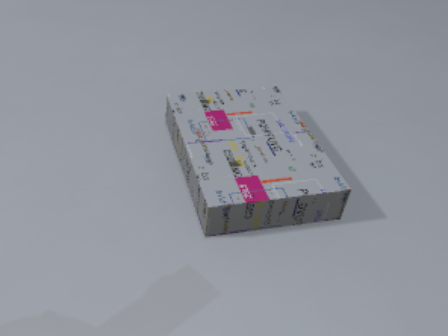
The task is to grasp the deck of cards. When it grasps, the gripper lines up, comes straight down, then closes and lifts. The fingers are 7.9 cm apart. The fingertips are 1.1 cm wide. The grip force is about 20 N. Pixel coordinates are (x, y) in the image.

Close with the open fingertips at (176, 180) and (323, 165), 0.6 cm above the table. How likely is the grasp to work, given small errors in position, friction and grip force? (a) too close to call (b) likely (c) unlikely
b
